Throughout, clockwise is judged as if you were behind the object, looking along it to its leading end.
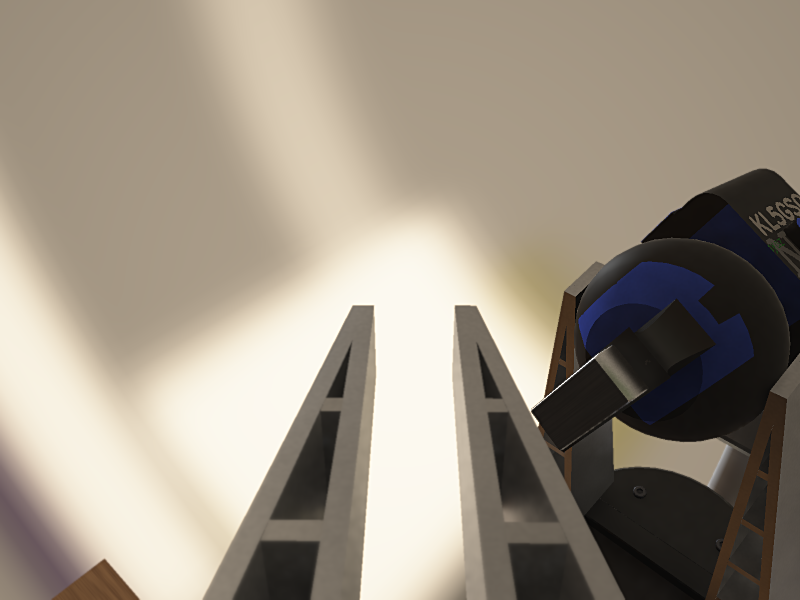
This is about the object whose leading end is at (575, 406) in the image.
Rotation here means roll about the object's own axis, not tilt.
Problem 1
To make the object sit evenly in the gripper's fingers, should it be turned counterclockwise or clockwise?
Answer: clockwise
